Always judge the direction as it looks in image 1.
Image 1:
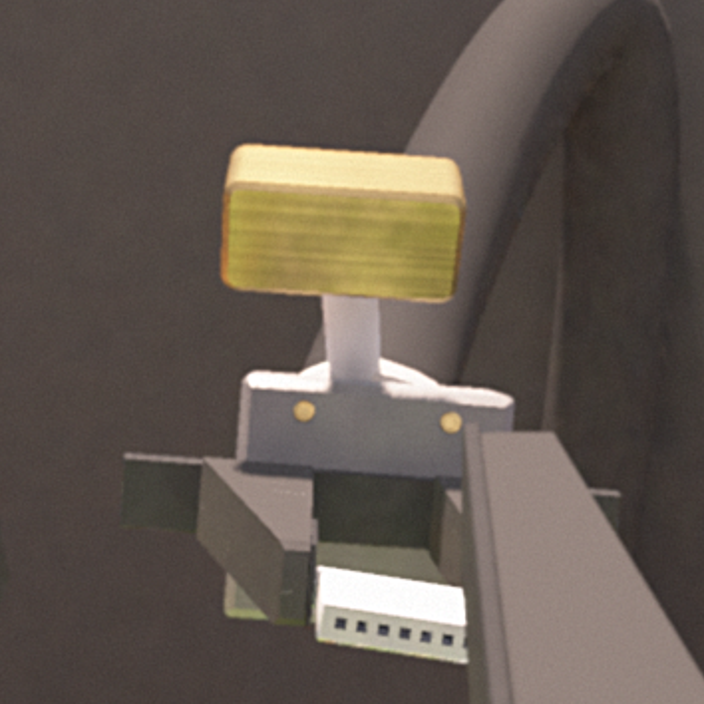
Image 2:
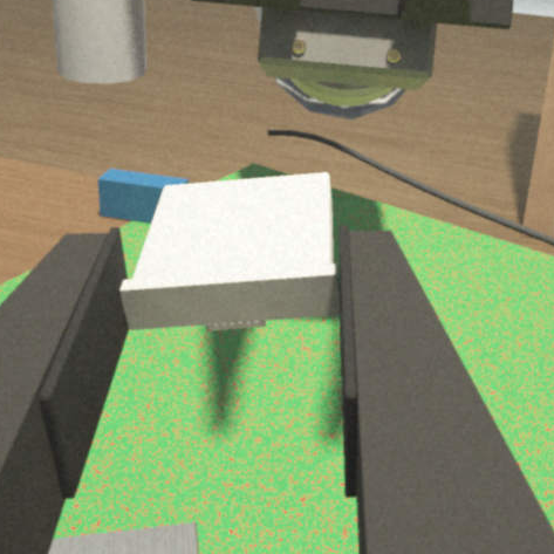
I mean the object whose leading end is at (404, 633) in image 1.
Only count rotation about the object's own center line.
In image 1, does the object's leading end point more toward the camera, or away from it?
Toward
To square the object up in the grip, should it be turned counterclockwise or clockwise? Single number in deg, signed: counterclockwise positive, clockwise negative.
4.6
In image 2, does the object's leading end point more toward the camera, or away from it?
Away
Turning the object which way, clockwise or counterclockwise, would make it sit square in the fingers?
Counterclockwise
